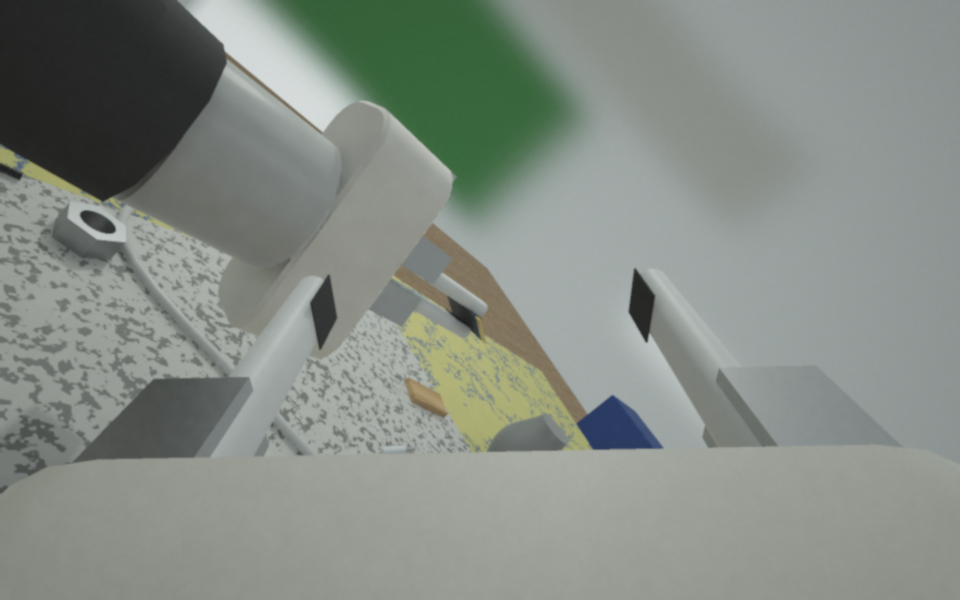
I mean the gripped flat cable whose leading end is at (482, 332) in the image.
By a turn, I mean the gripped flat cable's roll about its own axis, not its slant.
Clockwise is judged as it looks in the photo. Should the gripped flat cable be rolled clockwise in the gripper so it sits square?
no

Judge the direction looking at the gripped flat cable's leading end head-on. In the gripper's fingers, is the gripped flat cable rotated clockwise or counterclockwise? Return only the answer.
clockwise

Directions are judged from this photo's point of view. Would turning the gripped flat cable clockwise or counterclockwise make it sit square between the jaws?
counterclockwise
